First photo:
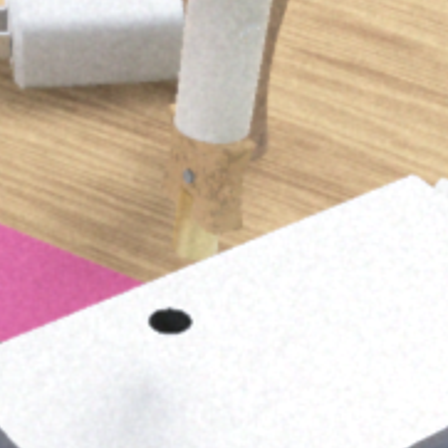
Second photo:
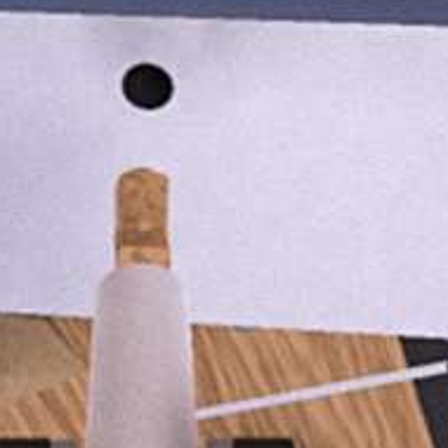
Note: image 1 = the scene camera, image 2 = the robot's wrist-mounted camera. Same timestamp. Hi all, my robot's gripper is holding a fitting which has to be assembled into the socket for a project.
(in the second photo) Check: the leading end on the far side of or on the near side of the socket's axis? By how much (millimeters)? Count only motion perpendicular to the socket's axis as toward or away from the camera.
3.7 mm to the far side

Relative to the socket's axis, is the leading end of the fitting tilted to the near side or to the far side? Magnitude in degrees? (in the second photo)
2° to the far side

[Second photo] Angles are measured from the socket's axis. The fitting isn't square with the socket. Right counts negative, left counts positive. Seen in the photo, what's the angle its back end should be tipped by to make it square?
6°

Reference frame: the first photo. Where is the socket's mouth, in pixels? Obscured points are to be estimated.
(170, 321)

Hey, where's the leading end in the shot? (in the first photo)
(194, 248)

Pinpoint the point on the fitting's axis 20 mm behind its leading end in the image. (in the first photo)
(212, 121)

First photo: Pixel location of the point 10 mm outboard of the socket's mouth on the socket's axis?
(172, 265)

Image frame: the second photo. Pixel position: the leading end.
(141, 188)

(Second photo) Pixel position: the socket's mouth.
(147, 87)

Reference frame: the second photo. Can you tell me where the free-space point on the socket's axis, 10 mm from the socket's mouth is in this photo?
(138, 135)

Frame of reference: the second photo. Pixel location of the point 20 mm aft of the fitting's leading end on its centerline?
(141, 303)

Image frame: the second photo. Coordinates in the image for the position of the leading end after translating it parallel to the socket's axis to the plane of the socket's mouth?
(154, 115)

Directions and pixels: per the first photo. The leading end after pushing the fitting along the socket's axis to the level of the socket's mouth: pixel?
(190, 333)

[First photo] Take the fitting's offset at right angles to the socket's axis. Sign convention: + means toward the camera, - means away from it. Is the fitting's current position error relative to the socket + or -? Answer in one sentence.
The error is +.

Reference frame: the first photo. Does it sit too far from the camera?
No.
